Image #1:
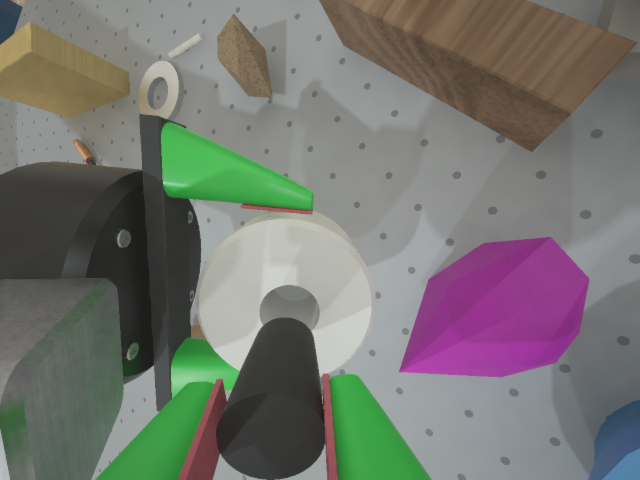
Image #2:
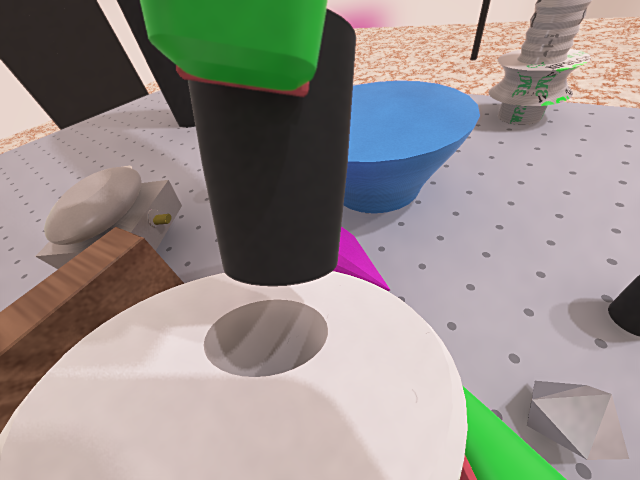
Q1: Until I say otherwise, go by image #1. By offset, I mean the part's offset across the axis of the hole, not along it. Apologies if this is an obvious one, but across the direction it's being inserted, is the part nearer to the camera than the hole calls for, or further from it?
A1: further

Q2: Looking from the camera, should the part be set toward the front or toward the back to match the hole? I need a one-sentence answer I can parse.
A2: It should be set toward the front.
